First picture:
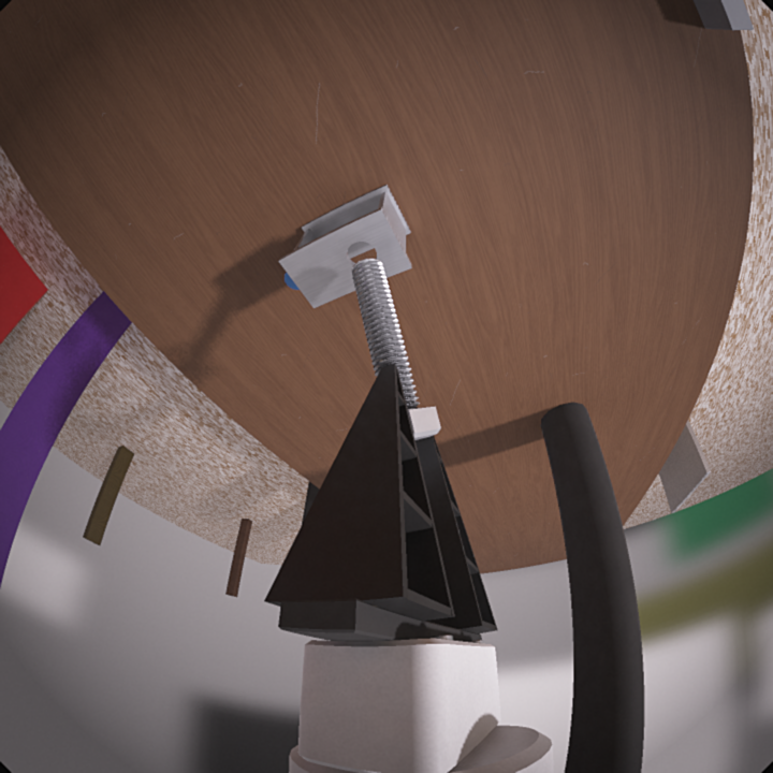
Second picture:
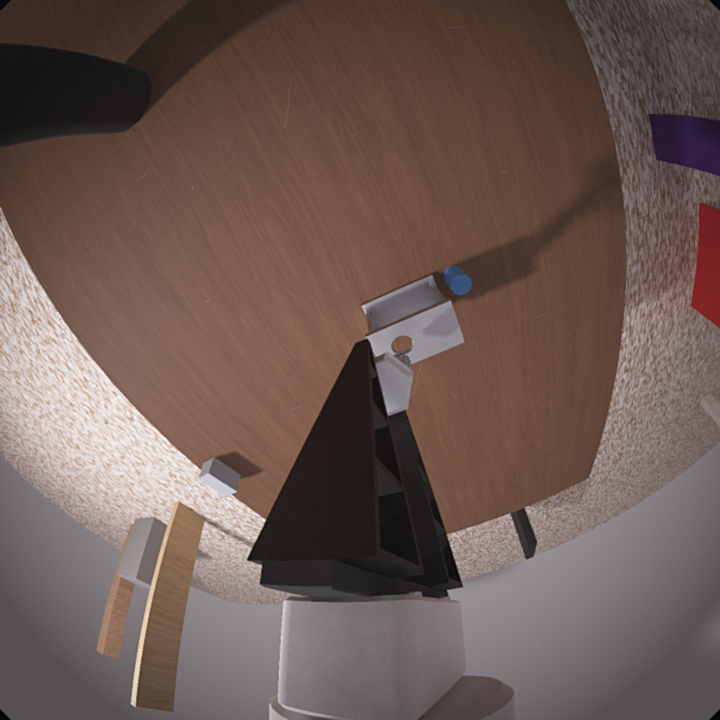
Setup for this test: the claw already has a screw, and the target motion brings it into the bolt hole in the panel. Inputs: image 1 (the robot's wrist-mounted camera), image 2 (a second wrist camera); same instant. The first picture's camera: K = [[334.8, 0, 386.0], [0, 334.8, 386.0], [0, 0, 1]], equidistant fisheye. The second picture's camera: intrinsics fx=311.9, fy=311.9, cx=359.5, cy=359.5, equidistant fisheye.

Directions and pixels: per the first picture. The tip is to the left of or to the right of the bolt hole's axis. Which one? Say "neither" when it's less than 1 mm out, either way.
right
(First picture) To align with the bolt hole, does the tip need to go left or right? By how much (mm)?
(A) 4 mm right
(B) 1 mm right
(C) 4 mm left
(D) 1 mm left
C
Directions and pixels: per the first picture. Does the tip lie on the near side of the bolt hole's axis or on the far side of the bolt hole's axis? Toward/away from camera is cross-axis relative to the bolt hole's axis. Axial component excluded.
near side
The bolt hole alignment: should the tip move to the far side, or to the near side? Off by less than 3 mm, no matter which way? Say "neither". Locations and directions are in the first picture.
far side
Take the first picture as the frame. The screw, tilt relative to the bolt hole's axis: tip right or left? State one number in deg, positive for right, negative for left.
-21.3
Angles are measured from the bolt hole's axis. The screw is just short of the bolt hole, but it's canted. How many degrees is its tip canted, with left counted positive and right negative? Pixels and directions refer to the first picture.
+21.3°
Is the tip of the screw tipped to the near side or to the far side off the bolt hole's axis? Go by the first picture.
near side
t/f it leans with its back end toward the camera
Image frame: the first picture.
false
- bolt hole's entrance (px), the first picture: (361, 255)
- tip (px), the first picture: (366, 267)
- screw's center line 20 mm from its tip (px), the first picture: (375, 302)
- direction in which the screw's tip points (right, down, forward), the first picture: [-0.22, -0.95, 0.21]
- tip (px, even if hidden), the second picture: (399, 364)
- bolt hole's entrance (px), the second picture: (402, 345)
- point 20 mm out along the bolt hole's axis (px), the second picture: (407, 361)
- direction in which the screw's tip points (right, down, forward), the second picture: [0.22, -0.11, 0.97]
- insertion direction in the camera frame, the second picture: [-0.05, -0.57, 0.82]
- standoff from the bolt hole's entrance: 19 mm
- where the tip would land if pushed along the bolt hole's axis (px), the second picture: (395, 348)
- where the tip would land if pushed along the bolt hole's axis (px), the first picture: (370, 250)
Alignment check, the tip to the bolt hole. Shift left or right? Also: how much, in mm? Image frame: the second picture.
5 mm right
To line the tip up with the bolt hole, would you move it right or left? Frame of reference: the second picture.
right
